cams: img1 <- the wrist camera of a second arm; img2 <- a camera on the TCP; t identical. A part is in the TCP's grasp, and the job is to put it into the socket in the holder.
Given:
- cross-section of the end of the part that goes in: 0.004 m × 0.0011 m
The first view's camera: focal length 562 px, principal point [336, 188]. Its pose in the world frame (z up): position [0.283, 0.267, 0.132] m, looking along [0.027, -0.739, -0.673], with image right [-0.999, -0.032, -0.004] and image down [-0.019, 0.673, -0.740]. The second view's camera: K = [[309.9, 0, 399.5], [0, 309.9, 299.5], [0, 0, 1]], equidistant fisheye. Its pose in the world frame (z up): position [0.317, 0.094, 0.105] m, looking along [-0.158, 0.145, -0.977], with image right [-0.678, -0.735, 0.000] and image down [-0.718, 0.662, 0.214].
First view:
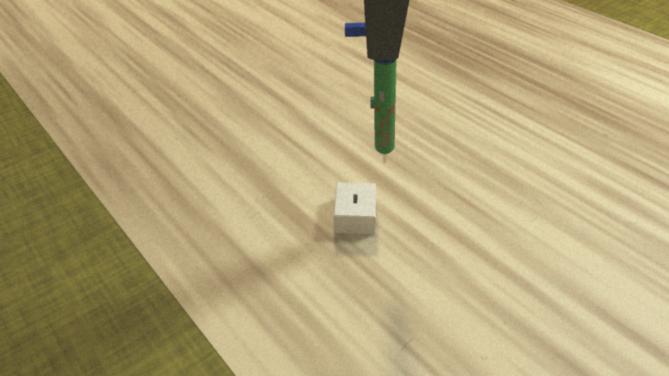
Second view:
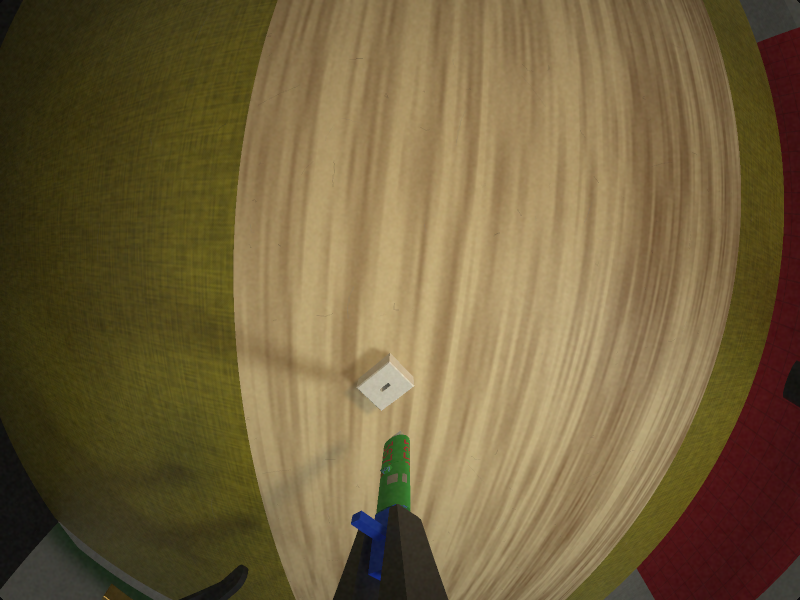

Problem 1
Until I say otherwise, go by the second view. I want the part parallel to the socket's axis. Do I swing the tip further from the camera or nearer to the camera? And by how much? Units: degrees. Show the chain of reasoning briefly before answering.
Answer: Tip at [397, 434]
20 mm back along its center line: [394, 475]
If it were straight, that would be at [396, 478]
The difference has a component of 2.4 px nearer to the camera
At about 2.55 px/mm, that's 2.4 / 2.55 = 0.9 mm
Its tail end leans asin(0.9 / 20) = 3° that way, so its tip points further from the camera
Final answer: nearer, 3°
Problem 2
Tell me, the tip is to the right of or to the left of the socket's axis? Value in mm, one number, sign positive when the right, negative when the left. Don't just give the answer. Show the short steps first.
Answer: Tip at [397, 434], socket at [385, 387]
Gap along the axis ≈ 18.3 mm
Pushed straight in, it lands at [397, 405]
Its miss has a component of 13.4 px to the right
Scale that way ≈ 2.76 px/mm
Offset = 13.4 / 2.76 = 4.9 mm
Final answer: +4.9
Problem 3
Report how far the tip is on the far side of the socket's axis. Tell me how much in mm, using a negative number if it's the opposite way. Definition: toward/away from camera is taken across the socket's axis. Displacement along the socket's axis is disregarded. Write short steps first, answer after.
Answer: The second view: tip at [397, 434], socket at [385, 387]
The first view: tip at [384, 159], socket at [355, 198]
Let g be the gap along the axis, d the offset away from the second view's camera, and s the offset to the right in the second view
s ≈ 4.9 mm
In the second view it looks 14.9 mm out along the axis: 0.48 g + 0.88 d - 0.04 s = 14.9
In the first view it looks 12.2 mm out along the axis: 0.73 g - 0.49 d + 0.48 s = 12.2
Solving: g = 18.3 mm, d = 7.2 mm
Final answer: +7.2
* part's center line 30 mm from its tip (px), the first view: [385, 70]
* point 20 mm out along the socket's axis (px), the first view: [356, 150]
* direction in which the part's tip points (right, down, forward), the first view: [0.05, 0.75, 0.66]
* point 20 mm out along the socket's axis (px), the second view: [382, 418]
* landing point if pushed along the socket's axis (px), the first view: [381, 202]
